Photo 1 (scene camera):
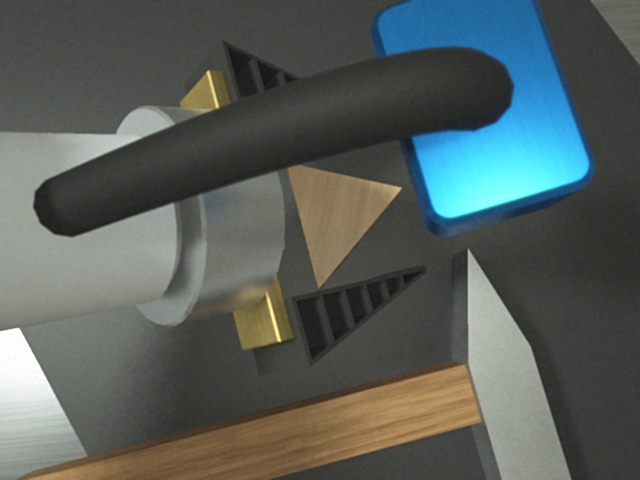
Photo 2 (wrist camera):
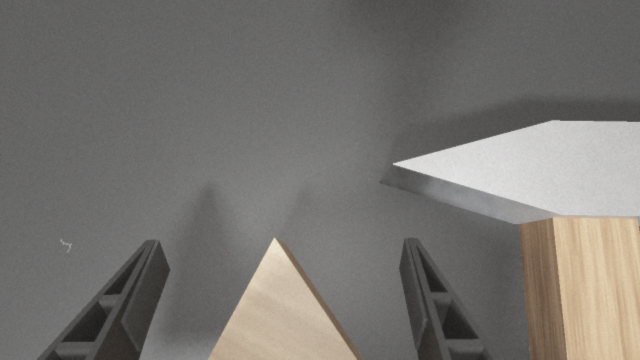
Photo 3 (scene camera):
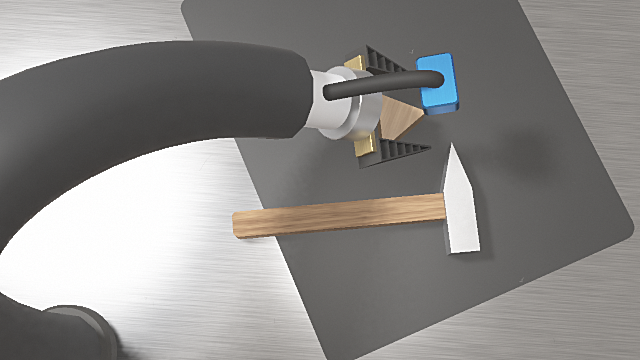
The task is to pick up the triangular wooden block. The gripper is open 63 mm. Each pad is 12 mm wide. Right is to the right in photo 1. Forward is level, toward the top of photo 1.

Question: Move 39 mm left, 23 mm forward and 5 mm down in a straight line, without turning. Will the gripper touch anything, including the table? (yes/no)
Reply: yes
